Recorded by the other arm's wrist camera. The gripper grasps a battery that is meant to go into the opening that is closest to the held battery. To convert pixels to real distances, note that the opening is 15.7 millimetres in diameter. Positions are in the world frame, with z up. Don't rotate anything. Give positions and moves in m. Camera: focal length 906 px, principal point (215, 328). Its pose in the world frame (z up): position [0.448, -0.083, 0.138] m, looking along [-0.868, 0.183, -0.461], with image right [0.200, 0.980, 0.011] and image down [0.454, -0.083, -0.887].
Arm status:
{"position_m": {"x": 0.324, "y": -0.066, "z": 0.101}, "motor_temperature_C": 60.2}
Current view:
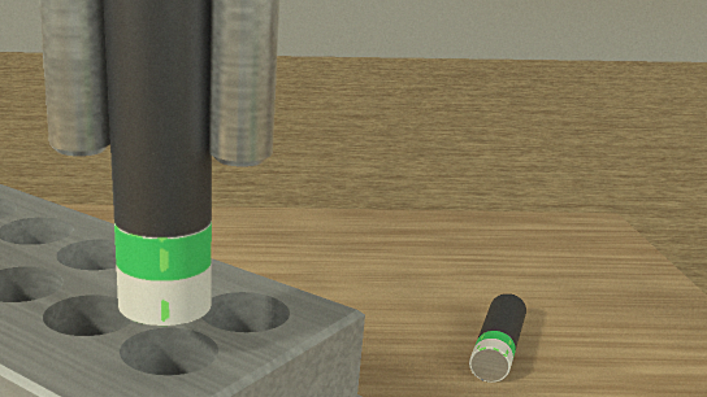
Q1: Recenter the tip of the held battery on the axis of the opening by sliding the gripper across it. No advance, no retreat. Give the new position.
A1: {"x": 0.324, "y": -0.065, "z": 0.101}
